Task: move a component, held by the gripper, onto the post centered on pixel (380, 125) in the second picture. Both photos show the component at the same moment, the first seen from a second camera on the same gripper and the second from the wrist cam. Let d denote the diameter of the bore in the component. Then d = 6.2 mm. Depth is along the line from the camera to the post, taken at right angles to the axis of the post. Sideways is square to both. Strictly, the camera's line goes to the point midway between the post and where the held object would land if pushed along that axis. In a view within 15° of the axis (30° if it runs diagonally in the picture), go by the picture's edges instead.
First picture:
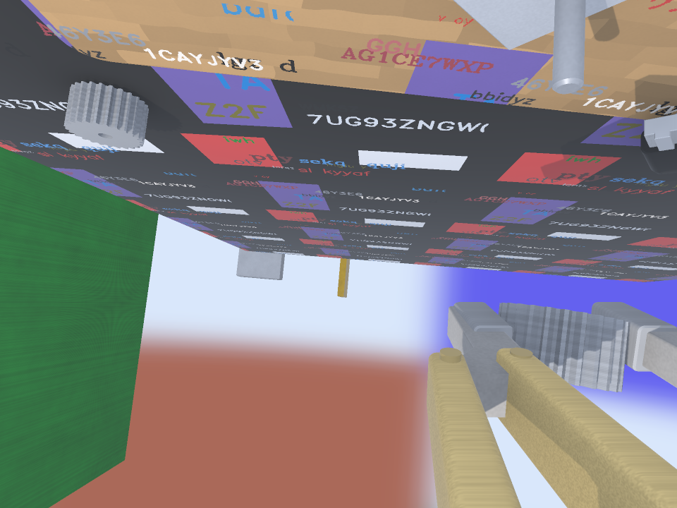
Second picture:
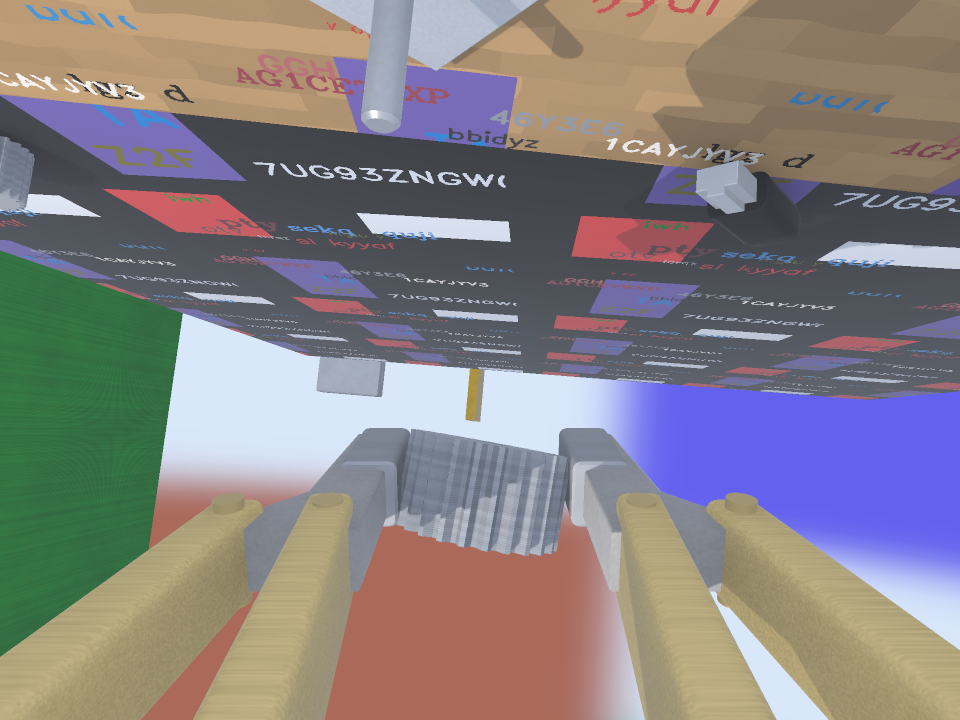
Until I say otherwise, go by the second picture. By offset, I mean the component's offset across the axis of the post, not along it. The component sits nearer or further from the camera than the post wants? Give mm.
Further, 37.8 mm.

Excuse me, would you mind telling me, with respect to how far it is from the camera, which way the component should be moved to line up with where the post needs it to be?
Nearer the camera

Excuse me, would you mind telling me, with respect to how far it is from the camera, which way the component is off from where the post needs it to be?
Too far from the camera

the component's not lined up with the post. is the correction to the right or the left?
to the left

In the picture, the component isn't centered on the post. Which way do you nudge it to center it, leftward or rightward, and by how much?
Leftward, 23.8 mm

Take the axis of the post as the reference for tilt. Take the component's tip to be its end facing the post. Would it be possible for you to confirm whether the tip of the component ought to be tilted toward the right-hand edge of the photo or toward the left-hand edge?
It ought to be tilted toward the left-hand edge.

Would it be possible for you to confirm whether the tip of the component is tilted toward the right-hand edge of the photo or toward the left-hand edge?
It is tilted toward the right-hand edge.
